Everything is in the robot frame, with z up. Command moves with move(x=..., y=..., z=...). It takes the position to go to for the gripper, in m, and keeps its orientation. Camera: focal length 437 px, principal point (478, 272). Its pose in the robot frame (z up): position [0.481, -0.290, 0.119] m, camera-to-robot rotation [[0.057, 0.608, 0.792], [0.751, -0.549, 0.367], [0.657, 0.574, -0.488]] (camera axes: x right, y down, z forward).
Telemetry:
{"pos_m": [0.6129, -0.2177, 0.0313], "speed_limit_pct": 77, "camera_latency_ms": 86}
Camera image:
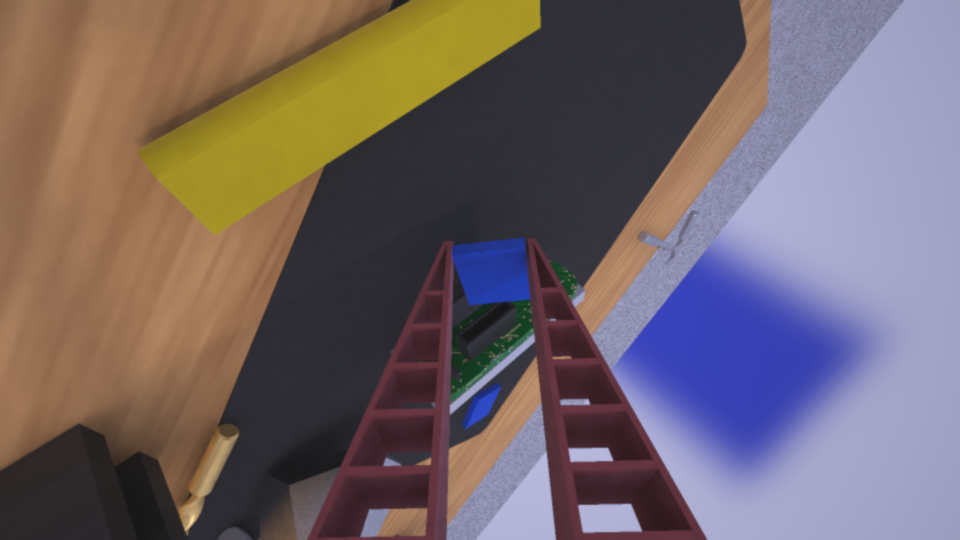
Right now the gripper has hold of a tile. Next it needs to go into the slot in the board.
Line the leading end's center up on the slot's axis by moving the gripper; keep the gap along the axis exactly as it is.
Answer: move(x=0.6129, y=-0.2248, z=0.0292)
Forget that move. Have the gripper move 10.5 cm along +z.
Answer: move(x=0.6129, y=-0.2177, z=0.1363)
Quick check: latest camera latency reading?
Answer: 86 ms
